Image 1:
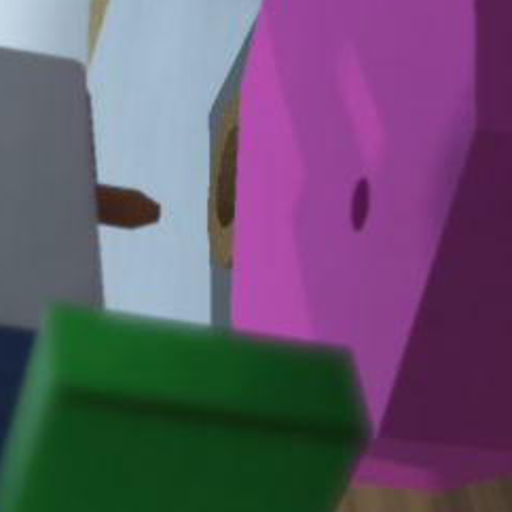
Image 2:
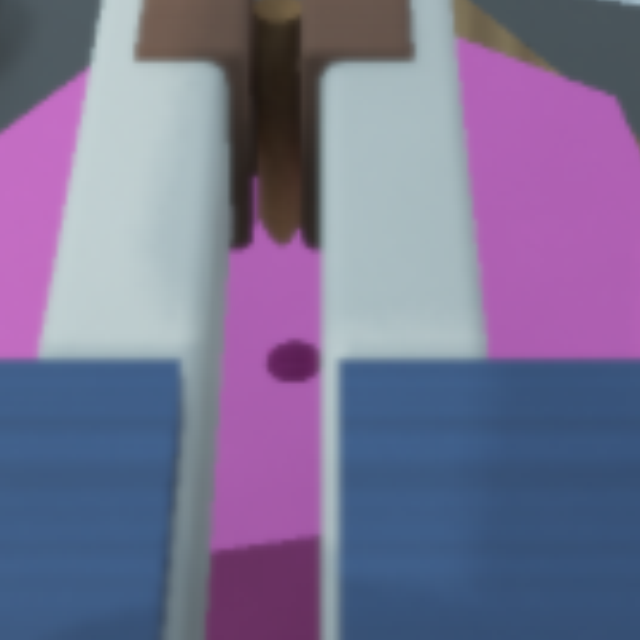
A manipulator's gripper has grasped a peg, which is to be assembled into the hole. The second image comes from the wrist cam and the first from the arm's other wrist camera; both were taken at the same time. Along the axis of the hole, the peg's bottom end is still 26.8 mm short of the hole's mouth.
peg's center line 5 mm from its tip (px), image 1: (118, 207)
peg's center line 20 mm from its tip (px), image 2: (279, 94)
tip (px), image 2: (282, 238)
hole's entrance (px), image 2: (294, 361)
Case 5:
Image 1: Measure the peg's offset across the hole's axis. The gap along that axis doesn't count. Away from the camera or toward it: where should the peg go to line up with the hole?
Away from it
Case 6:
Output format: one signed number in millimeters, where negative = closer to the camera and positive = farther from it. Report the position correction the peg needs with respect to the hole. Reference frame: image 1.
6
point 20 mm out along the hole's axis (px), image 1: (206, 184)
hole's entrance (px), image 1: (359, 204)
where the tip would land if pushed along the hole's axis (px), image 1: (371, 241)
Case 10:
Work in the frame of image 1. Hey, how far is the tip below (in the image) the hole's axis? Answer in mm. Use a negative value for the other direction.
4
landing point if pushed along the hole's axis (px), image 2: (294, 408)
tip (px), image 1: (158, 213)
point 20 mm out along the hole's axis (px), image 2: (285, 238)
